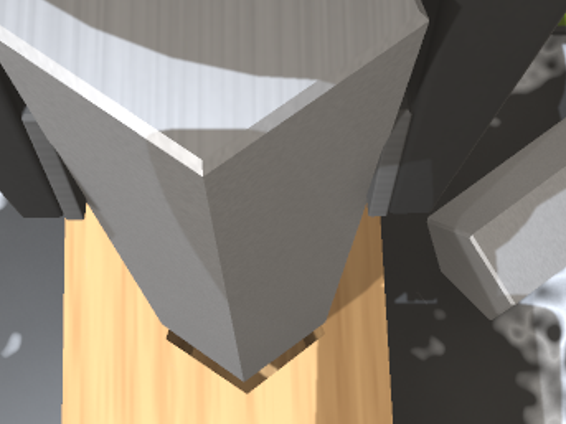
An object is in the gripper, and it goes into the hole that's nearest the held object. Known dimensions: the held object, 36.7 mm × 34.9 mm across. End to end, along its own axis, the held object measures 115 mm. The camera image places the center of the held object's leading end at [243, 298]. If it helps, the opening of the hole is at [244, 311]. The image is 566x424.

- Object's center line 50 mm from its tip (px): [234, 223]
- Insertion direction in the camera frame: [0.00, 0.18, 0.98]
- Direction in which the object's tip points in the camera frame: [0.00, 0.21, 0.98]
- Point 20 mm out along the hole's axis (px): [242, 292]

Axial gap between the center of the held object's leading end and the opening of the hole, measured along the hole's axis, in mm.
Hard to tell when looking along the axis: roughly 0 to 13 mm. A look from the side would help.
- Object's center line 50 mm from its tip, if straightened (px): [234, 232]
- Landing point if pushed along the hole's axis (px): [244, 306]

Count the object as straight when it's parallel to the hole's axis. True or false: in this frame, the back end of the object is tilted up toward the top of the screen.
True

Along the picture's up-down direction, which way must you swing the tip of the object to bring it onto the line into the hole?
Upward

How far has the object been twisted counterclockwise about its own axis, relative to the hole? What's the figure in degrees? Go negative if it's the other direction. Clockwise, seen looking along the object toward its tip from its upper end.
-1

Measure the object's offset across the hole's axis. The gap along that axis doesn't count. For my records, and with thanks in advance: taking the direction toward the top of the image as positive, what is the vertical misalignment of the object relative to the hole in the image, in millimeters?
+1.1 mm
